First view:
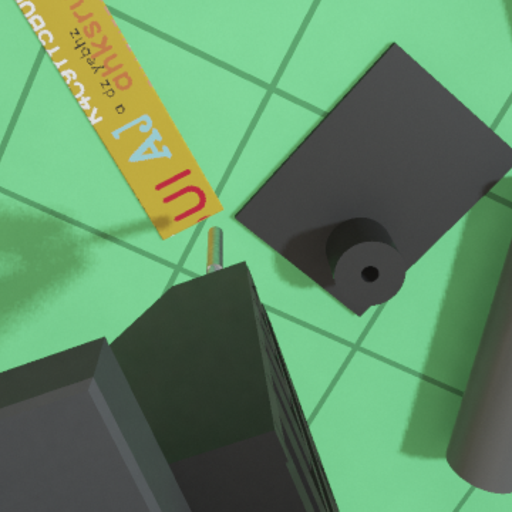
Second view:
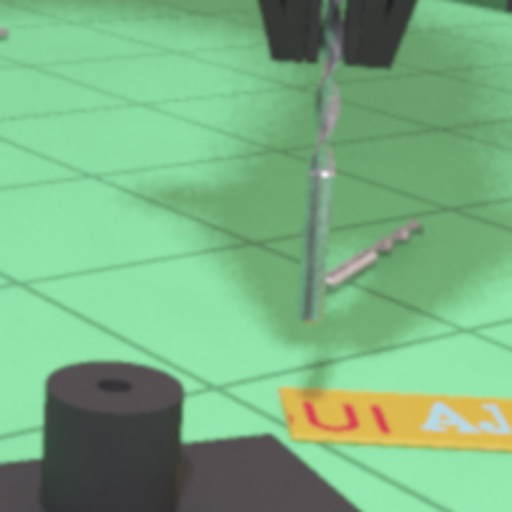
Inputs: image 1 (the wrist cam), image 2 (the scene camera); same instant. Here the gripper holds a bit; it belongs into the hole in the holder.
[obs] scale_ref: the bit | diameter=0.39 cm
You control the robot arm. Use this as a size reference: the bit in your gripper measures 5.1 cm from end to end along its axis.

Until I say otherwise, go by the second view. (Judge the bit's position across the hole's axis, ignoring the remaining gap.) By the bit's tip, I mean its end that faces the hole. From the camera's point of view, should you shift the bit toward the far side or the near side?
The near side
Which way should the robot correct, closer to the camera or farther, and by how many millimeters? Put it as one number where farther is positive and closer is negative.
-32.2 mm
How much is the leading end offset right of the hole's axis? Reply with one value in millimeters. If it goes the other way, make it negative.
26.3
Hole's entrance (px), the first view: (370, 274)
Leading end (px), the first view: (215, 232)
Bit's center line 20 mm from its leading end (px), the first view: (214, 267)
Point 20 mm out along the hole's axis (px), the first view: (386, 312)
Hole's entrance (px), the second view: (114, 385)
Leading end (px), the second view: (309, 319)
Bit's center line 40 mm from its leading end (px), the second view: (330, 54)
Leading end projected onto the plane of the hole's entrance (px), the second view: (309, 320)
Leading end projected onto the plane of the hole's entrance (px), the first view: (215, 232)
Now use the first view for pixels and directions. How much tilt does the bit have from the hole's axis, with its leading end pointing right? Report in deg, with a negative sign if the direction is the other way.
0
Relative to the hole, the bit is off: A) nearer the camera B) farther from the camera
A
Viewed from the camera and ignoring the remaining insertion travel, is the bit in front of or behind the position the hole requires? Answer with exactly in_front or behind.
in_front
